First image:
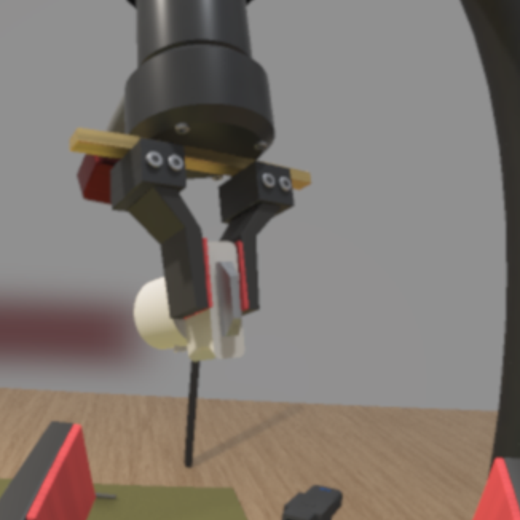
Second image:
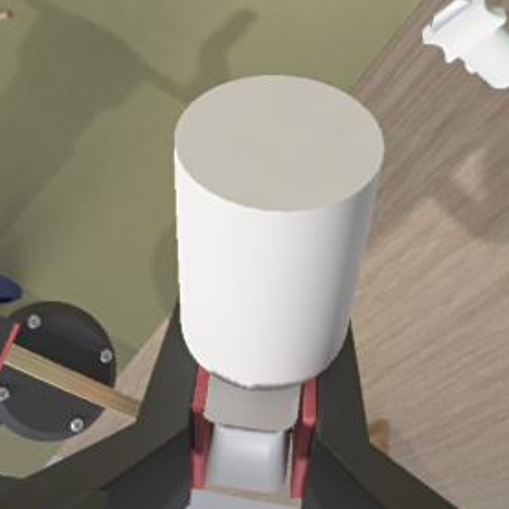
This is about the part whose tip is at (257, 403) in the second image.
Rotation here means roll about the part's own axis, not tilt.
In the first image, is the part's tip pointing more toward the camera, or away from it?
Toward

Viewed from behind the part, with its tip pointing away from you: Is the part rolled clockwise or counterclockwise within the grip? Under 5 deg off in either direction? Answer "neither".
neither

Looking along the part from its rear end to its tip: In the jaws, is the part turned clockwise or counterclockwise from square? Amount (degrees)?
Clockwise, 3.7 deg

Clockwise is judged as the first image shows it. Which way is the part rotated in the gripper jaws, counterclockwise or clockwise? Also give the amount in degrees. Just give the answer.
Counterclockwise, 3.7 deg
